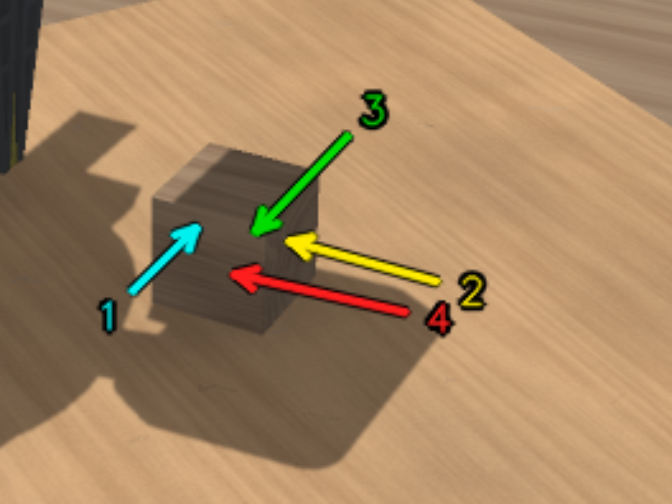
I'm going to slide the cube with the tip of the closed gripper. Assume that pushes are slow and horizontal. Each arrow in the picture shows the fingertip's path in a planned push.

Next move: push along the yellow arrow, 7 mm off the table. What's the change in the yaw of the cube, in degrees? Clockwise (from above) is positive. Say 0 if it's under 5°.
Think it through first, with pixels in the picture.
The push goes from (436, 281) to (290, 241).
In the picture, it goes mostly left.
The center of mass is at (235, 237). Projected to the push's height, it's at (235, 257).
The push's line passes above the center of mass.
Pushing left, above the center of mass, turns it counterclockwise.
Answer: -16
